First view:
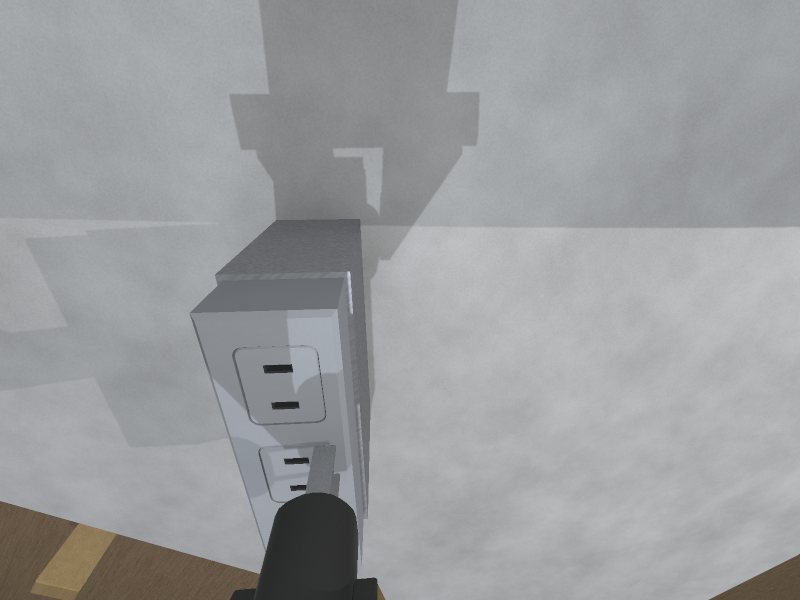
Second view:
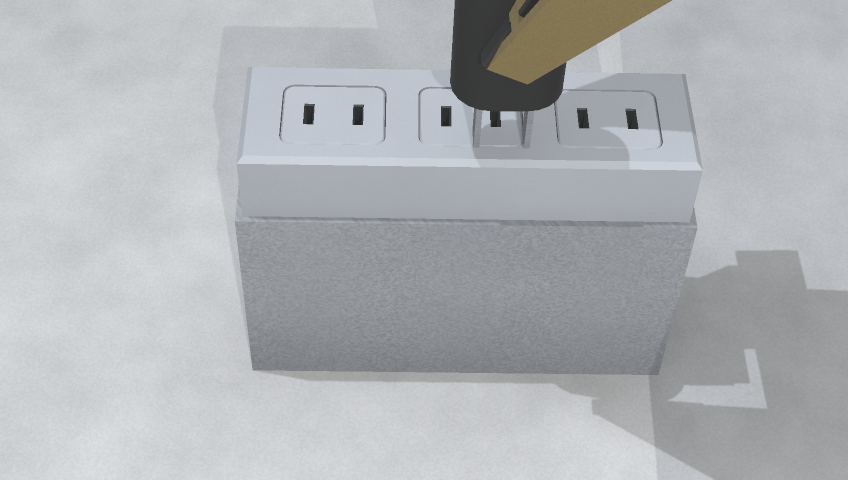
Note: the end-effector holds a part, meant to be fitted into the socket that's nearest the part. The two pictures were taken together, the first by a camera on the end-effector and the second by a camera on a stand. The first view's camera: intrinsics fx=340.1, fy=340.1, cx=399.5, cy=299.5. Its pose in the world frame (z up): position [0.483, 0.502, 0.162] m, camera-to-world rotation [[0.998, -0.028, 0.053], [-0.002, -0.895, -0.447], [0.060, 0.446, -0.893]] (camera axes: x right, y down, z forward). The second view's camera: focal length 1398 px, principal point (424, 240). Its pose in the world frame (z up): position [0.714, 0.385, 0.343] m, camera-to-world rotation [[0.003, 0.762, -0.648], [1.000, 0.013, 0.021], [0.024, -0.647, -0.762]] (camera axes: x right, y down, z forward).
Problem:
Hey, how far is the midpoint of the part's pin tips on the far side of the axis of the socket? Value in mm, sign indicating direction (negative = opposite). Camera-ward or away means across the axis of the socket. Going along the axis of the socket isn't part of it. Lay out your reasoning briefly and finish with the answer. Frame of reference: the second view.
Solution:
The second view: tip at (500, 140), socket at (470, 116)
The first view: tip at (327, 461), socket at (299, 474)
Let g be the gap along the axis, d the offset away from the second view's camera, and s the offset to the right in the second view
s ≈ 8.1 mm
In the second view it looks -5.5 mm out along the axis: 0.71 g + 0.7 d - 0.01 s = -5.5
In the first view it looks 7.4 mm across the axis (right is positive): -0.98 d - 0.19 s = 7.4
Solving: g = 1.4 mm, d = -9.1 mm
Final answer: -9.1
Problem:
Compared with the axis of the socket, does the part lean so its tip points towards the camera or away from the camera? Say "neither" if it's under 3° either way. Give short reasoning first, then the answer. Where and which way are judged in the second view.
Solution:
Tip at (500, 140)
10 mm back along its center line: (503, 112)
If it were straight, that would be at (503, 111)
The difference has a component of 0.2 px towards the camera
At about 2.83 px/mm, that's 0.2 / 2.83 = 0.1 mm
Its back end leans asin(0.1 / 10) = 1° that way, so its tip points away from the camera
Final answer: neither
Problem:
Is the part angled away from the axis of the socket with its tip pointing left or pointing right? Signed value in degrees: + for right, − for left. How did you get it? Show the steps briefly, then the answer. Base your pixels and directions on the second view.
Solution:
Tip at (500, 140)
10 mm back along its center line: (503, 112)
If it were straight, that would be at (503, 111)
The difference has a component of 0.2 px right
At about 4.04 px/mm, that's 0.2 / 4.04 = 0.0 mm
Its back end leans asin(0.0 / 10) = 0° that way
Final answer: 0
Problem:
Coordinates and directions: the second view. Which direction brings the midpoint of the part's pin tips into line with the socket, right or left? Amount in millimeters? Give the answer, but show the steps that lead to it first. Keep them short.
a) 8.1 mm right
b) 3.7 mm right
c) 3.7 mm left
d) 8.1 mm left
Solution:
Tip at (500, 140), socket at (470, 116)
Gap along the axis ≈ 1.4 mm
Pushed straight in, it lands at (500, 143)
Its miss has a component of 31.8 px right
Scale that way ≈ 3.91 px/mm
Offset = 31.8 / 3.91 = 8.1 mm
Final answer: d
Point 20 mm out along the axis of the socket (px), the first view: (284, 543)
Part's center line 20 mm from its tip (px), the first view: (318, 529)
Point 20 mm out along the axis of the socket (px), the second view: (474, 58)
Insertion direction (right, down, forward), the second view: [-0.02, 0.65, 0.76]
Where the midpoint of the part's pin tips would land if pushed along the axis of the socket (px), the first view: (328, 457)
